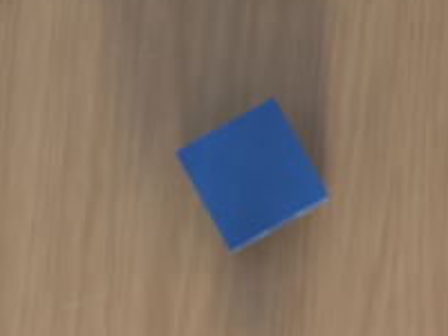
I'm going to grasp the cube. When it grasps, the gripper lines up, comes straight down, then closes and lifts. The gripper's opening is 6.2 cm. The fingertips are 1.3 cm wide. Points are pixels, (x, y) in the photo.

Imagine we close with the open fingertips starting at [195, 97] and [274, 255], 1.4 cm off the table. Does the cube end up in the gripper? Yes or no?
Yes
